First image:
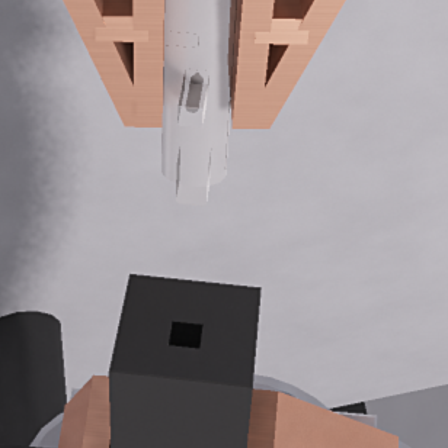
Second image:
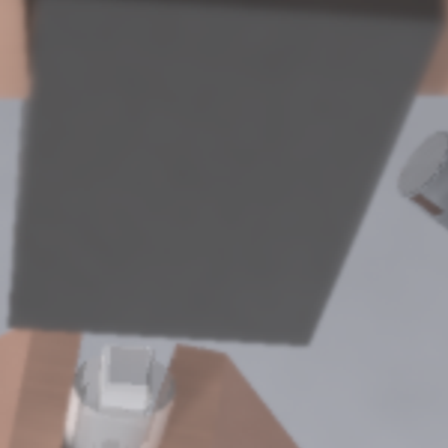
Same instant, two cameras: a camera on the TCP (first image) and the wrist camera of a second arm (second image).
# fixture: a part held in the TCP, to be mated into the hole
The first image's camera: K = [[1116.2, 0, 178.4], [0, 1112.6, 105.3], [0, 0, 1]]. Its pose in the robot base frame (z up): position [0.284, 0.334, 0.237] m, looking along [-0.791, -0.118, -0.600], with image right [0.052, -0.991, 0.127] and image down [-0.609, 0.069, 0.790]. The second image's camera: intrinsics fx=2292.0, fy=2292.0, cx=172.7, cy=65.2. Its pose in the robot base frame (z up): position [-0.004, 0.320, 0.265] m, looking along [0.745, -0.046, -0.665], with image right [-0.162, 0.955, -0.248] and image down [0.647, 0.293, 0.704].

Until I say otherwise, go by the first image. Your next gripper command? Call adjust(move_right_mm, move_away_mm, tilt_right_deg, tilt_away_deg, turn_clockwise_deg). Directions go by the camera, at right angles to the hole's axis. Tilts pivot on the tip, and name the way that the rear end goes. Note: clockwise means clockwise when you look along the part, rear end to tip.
adjust(-0.2, -0.1, 0, 0, 0)

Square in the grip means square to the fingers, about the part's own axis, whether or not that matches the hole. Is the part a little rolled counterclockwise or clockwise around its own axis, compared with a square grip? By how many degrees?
7.2 deg clockwise
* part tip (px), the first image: (192, 197)
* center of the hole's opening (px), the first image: (185, 334)
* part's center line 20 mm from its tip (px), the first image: (197, 81)
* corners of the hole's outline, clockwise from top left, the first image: (172, 321), (203, 324), (199, 348), (168, 345)
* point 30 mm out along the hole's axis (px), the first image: (191, 191)
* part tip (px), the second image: (129, 365)
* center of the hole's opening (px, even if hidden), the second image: (163, 230)
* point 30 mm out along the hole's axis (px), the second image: (130, 372)
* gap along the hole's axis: 28.8 mm
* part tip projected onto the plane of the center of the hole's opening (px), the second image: (161, 229)
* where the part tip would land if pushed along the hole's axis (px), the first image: (187, 334)
